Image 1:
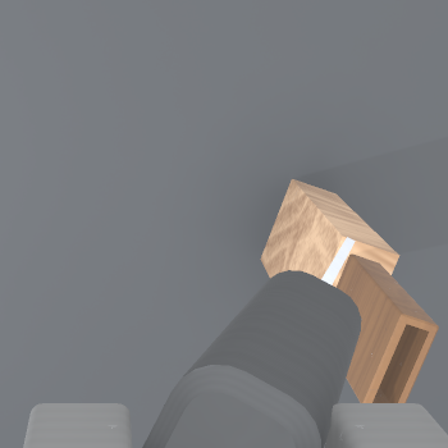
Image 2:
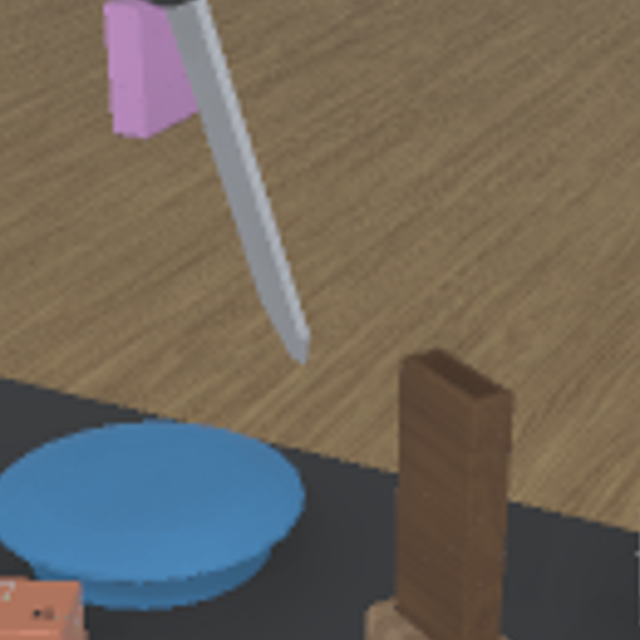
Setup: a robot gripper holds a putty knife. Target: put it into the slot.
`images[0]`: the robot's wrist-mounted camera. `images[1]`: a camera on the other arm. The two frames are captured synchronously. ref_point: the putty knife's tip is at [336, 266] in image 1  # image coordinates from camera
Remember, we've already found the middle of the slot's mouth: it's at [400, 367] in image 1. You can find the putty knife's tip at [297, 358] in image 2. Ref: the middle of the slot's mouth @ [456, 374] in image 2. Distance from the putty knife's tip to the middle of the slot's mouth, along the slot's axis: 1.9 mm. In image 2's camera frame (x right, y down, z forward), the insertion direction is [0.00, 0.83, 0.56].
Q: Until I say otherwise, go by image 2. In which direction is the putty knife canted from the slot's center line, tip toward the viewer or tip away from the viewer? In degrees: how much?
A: Away, 10.1°
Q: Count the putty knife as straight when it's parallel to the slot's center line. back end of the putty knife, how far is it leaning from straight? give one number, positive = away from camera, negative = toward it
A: -10.1°
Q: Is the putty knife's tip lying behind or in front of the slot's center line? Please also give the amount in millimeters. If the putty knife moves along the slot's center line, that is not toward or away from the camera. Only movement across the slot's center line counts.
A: Behind, 1.7 mm
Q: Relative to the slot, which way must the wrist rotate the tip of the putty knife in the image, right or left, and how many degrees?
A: Left, 13.7 degrees
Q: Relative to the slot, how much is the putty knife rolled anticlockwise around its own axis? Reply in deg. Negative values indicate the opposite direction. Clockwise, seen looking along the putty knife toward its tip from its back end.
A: -6.1
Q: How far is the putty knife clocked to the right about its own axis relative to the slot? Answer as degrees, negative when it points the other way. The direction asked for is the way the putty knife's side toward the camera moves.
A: -6.1
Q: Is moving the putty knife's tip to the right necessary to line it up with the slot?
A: Yes
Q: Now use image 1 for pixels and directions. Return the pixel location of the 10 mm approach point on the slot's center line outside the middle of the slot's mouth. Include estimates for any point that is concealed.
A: [413, 384]
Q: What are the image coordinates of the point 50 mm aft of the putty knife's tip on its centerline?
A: [307, 317]
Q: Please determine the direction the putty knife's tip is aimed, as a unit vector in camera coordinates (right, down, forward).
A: [0.29, -0.16, 0.94]
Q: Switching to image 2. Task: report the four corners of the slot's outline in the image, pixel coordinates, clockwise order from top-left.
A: [412, 358], [437, 351], [501, 391], [476, 398]
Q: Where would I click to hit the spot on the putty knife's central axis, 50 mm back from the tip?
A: [210, 85]
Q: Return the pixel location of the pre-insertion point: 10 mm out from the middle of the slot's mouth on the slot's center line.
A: [458, 318]
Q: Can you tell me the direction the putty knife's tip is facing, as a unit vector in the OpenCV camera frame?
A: [0.24, 0.70, 0.67]
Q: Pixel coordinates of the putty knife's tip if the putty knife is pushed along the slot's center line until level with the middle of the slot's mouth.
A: [297, 368]
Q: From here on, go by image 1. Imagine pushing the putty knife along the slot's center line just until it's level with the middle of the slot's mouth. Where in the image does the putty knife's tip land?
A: [334, 264]
